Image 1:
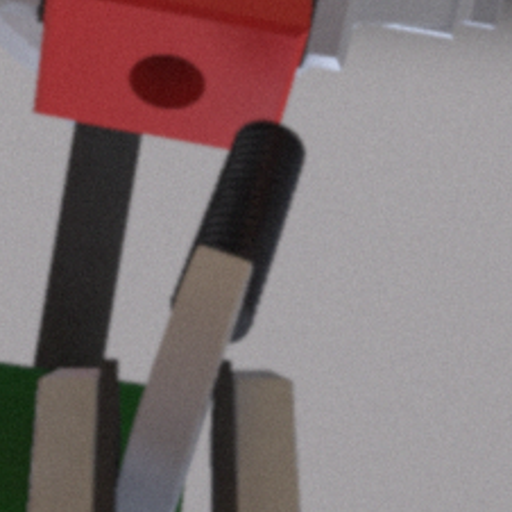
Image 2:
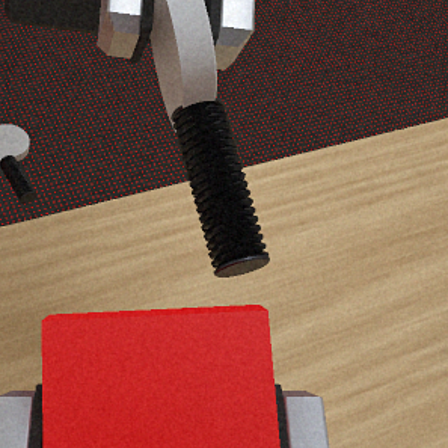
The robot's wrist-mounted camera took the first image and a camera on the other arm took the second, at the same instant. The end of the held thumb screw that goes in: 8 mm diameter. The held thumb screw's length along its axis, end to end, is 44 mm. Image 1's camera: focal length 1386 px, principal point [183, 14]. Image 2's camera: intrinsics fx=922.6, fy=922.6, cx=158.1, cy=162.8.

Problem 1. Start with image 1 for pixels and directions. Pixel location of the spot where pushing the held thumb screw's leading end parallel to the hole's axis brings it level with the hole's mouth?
[273, 104]
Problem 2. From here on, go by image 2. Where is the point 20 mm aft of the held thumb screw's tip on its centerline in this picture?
[204, 133]
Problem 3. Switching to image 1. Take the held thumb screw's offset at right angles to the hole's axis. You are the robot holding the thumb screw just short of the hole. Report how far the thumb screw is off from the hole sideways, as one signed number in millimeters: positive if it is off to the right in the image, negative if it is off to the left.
+12 mm
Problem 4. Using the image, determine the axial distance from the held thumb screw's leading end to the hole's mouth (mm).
6
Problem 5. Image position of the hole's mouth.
[166, 82]
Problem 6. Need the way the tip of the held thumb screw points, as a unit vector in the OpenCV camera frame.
[0.28, -0.58, 0.76]
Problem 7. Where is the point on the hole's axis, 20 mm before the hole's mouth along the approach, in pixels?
[142, 228]
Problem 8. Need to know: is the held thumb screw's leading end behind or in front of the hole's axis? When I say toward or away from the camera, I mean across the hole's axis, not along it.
behind
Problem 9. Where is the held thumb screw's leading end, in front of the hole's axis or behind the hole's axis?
behind
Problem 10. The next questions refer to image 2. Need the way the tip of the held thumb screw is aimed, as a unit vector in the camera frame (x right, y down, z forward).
[0.24, 0.91, -0.34]
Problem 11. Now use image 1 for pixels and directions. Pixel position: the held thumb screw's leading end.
[270, 146]
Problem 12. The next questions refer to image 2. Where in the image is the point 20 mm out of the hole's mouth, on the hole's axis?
[148, 172]
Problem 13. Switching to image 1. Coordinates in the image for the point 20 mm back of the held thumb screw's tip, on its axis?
[220, 287]
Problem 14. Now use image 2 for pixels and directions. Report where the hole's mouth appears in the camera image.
[156, 319]
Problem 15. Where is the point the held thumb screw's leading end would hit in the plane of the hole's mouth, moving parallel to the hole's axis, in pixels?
[246, 314]
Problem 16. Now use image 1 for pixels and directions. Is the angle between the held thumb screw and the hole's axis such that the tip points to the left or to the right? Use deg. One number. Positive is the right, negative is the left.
10
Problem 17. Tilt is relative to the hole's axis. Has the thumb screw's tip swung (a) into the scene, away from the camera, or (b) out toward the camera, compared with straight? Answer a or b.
a
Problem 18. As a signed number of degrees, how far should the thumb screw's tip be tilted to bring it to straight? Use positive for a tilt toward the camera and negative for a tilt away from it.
+4°
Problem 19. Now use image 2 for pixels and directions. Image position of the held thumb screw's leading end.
[242, 268]
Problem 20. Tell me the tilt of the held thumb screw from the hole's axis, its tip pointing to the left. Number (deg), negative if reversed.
-11
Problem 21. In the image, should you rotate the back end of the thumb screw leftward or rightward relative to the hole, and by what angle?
Rightward, 11°
